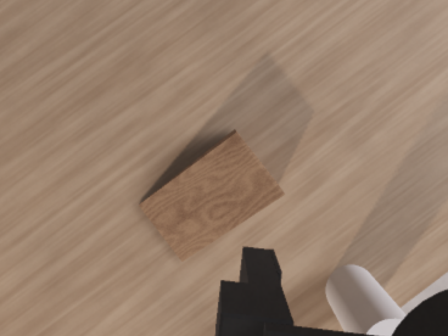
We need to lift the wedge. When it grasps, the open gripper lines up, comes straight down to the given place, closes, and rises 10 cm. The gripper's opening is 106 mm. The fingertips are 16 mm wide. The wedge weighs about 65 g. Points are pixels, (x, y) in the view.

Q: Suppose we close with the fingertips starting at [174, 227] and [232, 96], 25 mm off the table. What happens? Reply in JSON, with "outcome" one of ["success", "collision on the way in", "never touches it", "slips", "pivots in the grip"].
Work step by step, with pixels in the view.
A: Way in: clear.
The fingers overlap it by 7 mm from their tips.
They meet a corner or a slope.
That's too steep for friction to hold.
Answer: {"outcome": "slips"}
